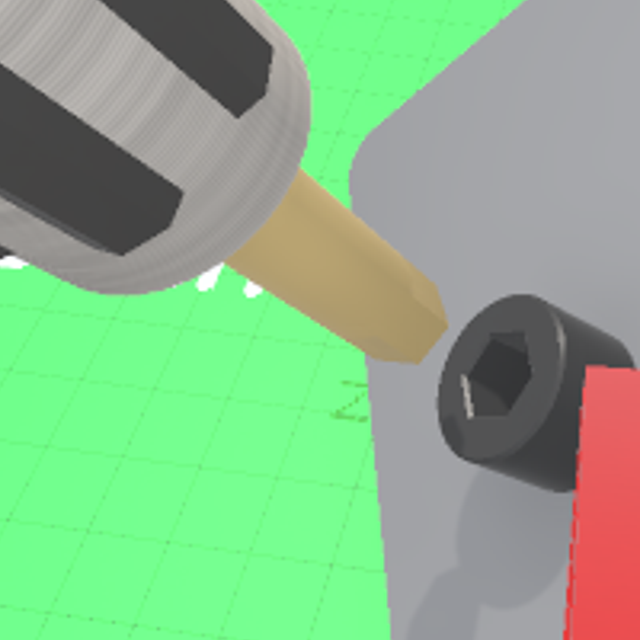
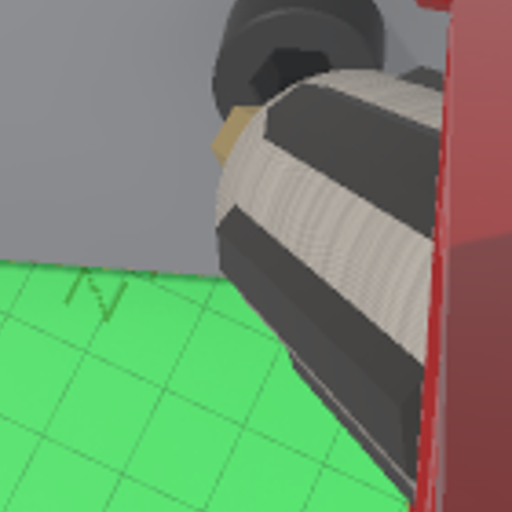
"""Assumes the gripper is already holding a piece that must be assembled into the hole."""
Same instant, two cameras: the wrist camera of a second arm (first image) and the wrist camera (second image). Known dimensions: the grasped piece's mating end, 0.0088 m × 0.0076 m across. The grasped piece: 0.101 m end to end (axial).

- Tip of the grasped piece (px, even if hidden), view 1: (408, 324)
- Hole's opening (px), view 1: (496, 375)
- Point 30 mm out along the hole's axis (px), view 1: (236, 260)
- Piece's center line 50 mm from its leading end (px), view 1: (59, 63)
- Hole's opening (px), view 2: (297, 88)
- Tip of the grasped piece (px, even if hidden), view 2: (255, 145)
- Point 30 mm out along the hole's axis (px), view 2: (271, 245)
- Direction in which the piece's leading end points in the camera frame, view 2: [-0.30, 0.05, 0.95]
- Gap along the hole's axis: 9.6 mm
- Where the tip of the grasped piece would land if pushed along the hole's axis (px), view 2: (264, 99)
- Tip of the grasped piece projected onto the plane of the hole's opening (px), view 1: (480, 356)

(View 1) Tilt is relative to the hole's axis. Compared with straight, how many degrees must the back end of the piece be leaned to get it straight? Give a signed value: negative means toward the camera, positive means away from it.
+25°

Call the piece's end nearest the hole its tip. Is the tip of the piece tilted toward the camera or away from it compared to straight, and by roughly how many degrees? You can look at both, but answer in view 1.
Away from the camera, 25°

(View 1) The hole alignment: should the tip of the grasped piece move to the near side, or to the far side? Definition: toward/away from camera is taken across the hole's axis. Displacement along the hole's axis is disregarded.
Near side
